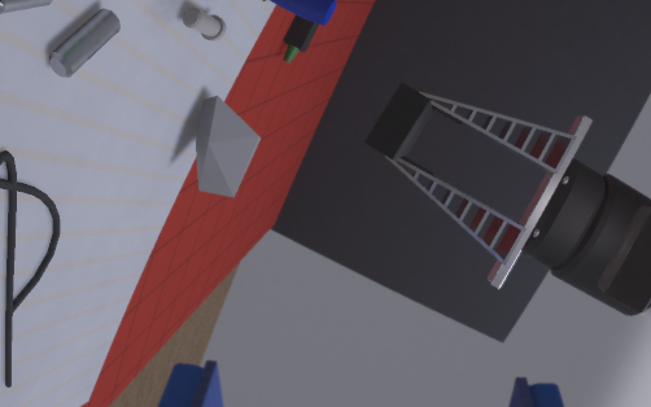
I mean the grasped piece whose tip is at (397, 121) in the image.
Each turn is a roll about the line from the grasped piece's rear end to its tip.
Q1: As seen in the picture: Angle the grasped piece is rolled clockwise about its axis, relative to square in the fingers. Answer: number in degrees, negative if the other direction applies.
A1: 3
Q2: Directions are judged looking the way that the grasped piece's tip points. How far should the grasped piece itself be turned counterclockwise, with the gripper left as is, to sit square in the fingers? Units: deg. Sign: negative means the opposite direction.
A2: -3
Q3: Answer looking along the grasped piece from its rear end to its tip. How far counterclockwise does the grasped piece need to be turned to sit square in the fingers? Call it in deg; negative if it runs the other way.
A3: -3
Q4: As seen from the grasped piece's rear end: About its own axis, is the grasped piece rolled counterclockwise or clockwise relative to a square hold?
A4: Counterclockwise
